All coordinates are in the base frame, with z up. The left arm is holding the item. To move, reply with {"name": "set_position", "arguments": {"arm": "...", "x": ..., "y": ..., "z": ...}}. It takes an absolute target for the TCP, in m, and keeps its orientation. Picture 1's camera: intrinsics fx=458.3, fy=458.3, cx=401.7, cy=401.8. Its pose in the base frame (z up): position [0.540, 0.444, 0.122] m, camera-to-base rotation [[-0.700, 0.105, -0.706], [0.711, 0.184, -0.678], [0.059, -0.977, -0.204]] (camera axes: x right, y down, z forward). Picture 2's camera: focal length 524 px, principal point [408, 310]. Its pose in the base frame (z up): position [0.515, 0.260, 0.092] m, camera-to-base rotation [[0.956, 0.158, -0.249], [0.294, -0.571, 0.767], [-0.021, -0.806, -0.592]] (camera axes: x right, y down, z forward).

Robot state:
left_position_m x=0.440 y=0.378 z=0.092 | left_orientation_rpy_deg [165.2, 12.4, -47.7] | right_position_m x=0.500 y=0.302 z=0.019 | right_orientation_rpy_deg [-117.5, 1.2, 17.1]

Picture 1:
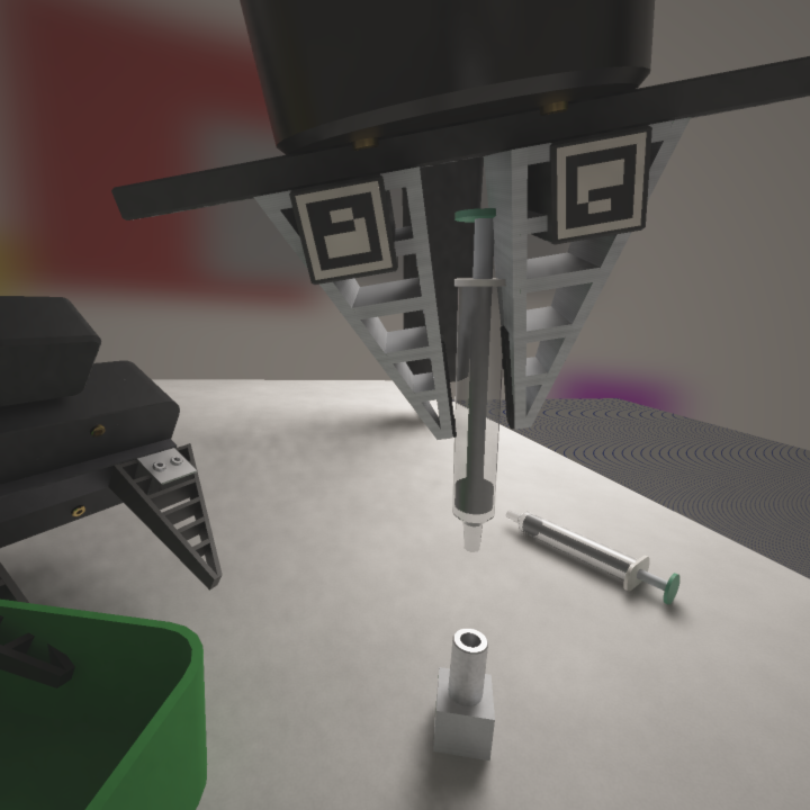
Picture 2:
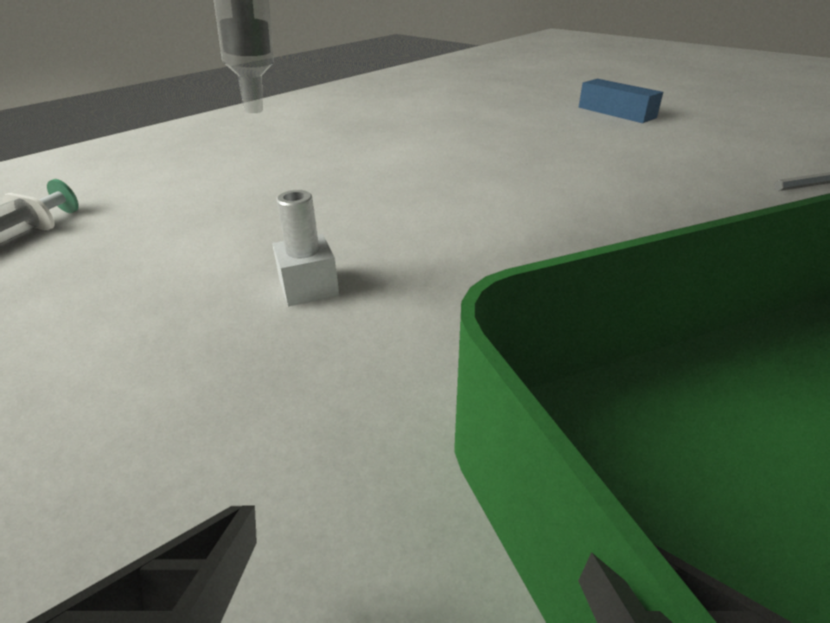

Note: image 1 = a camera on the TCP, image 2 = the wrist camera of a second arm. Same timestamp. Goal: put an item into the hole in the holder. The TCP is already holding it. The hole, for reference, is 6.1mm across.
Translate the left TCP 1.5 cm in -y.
{"name": "set_position", "arguments": {"arm": "left", "x": 0.440, "y": 0.363, "z": 0.092}}
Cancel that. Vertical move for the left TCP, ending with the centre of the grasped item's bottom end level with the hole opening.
{"name": "set_position", "arguments": {"arm": "left", "x": 0.440, "y": 0.378, "z": 0.067}}
